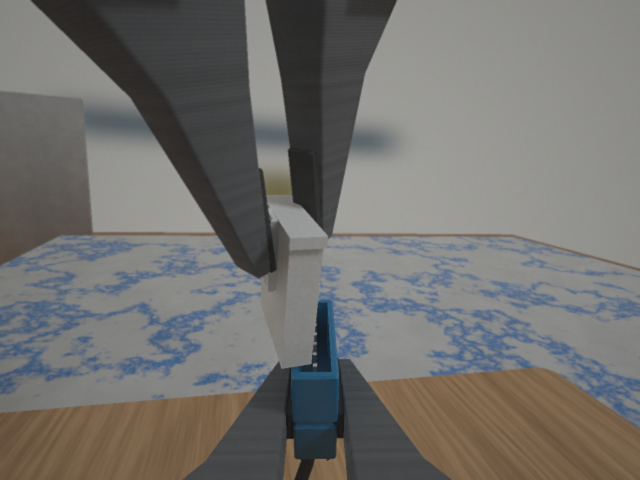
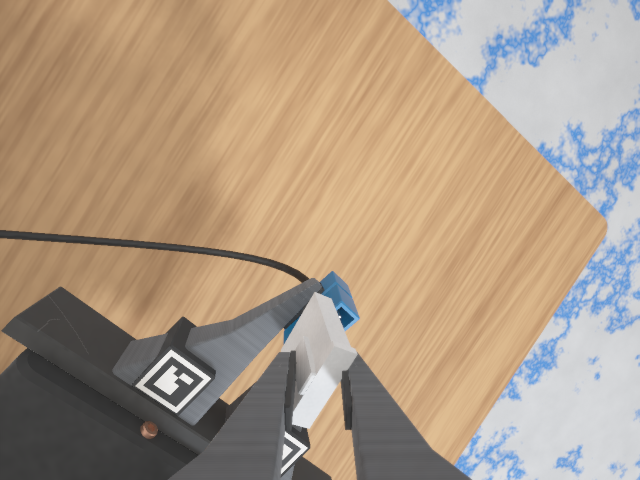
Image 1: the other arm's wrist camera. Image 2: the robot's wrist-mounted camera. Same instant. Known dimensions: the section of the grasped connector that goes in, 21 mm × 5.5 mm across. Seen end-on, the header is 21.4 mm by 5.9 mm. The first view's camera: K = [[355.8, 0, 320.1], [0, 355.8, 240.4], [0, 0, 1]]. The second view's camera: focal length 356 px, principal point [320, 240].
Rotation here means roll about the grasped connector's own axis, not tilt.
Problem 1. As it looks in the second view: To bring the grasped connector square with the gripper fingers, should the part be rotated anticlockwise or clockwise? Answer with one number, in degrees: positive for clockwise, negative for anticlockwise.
-29

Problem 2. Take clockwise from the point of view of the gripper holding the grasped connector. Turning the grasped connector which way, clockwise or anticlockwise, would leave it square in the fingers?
anticlockwise

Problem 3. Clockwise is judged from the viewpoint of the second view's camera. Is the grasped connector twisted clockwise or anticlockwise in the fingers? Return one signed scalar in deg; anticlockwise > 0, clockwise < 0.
-29

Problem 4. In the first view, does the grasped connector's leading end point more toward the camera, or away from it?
away
